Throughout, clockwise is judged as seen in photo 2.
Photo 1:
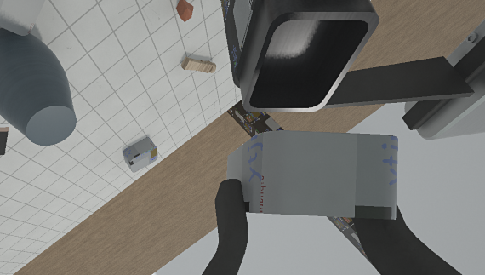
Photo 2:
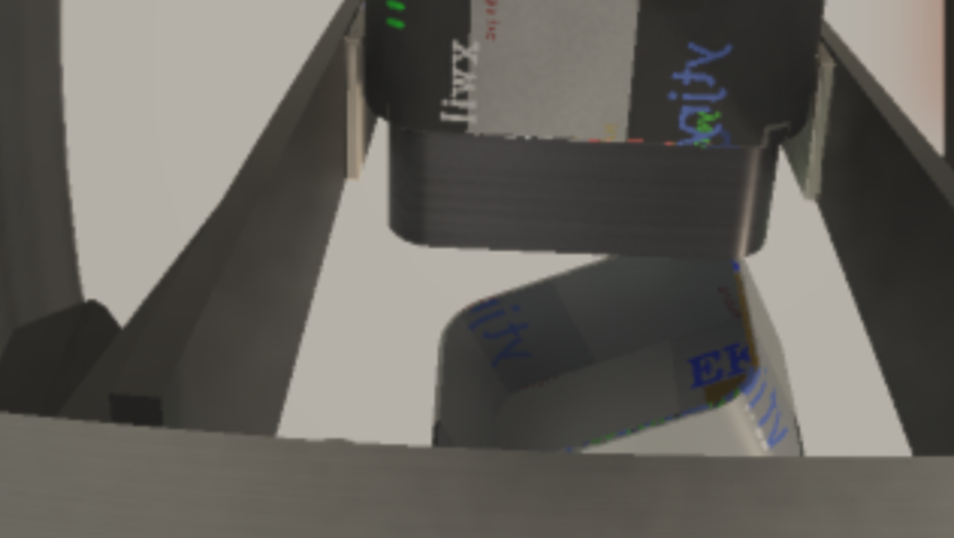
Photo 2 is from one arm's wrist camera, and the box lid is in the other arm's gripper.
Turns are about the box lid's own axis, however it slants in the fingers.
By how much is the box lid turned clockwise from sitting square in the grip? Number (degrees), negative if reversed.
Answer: 1
